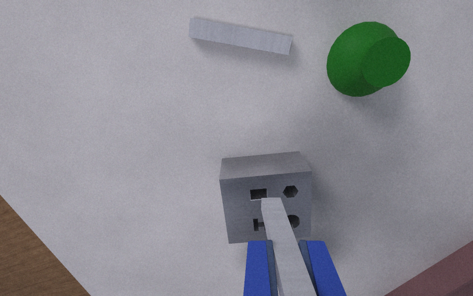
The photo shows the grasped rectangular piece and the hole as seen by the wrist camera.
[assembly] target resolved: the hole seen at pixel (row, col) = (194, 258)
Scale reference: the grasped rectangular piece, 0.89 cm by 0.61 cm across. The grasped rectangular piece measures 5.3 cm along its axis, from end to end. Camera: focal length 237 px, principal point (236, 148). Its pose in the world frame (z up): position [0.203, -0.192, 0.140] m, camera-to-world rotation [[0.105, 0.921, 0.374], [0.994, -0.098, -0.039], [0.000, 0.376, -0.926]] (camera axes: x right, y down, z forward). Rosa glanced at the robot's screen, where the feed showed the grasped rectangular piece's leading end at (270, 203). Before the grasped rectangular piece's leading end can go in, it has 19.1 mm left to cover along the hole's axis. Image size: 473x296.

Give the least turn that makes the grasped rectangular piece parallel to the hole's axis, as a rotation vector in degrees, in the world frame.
[2, 1, 0]
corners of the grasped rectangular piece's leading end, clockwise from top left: (261, 197), (280, 197), (279, 208), (261, 208)
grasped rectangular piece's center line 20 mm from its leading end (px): (279, 232)
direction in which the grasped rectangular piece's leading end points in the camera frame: [-0.03, -0.36, 0.93]
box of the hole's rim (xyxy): [250, 188, 267, 200]
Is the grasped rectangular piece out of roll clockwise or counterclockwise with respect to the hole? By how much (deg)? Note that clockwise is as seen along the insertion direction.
6° clockwise
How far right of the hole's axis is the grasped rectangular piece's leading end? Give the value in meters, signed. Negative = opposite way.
0.0051
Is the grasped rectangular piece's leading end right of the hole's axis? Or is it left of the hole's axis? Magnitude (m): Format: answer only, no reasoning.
0.0051 m right
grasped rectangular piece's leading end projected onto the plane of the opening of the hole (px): (265, 182)
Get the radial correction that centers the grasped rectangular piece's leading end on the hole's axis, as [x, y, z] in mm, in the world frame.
[7.3, -4.4, 0.0]
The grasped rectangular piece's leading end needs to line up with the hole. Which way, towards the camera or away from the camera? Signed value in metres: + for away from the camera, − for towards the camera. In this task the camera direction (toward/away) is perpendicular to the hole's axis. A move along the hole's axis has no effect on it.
0.0069
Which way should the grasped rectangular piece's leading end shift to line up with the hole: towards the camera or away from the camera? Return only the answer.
away
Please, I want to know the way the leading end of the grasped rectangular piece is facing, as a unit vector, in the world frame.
[0.02, -0.03, -1.00]
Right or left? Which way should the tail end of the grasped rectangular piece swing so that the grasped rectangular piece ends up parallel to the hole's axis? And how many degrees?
2° left
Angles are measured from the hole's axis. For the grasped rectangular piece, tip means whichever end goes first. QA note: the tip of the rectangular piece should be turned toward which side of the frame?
Right
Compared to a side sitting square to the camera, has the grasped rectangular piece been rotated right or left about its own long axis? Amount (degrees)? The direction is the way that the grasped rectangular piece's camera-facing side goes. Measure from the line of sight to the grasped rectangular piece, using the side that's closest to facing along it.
17° right
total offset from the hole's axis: 0.0086 m
